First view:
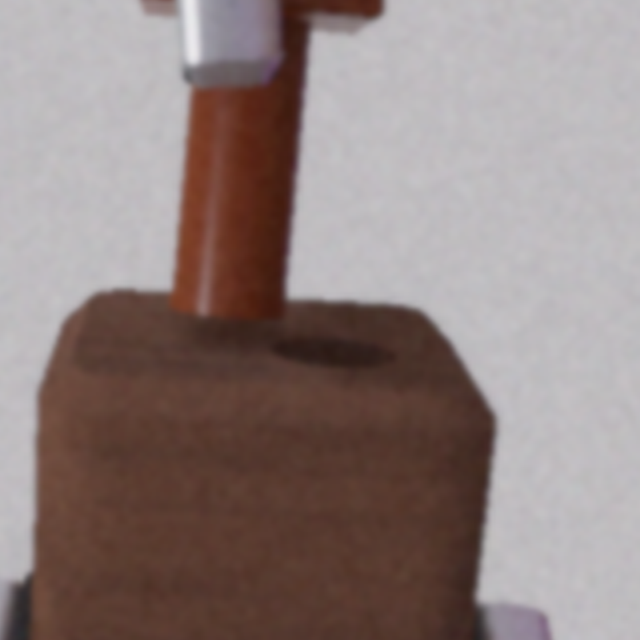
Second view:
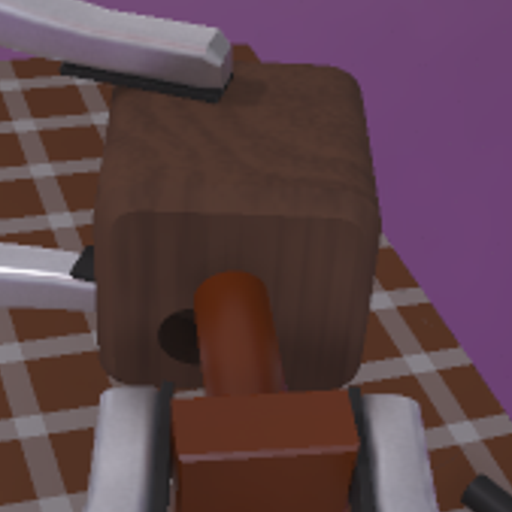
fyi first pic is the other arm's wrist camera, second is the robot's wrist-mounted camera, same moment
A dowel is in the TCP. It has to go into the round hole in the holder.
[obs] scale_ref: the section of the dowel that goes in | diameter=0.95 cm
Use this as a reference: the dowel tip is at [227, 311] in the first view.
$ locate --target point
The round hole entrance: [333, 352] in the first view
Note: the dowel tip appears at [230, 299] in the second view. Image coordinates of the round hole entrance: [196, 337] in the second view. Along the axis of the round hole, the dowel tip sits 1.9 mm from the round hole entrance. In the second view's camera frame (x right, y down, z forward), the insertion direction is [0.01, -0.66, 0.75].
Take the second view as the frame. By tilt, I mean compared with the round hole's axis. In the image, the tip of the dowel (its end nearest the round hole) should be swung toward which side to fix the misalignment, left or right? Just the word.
right
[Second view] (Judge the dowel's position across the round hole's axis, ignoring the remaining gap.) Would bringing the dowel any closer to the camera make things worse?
Yes
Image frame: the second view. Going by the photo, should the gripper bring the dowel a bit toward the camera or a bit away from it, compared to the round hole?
A bit away from the camera, 8.5 mm.
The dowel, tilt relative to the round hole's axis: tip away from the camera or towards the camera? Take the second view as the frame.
towards
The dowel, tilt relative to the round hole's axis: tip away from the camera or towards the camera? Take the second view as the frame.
towards
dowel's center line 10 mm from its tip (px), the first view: [238, 189]
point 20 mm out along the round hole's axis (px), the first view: [351, 101]
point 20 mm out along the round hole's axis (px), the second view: [191, 451]
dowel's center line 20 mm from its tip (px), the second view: [250, 419]
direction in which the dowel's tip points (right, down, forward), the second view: [-0.11, -0.69, 0.72]
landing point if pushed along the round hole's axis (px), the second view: [230, 289]
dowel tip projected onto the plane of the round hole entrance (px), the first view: [226, 334]
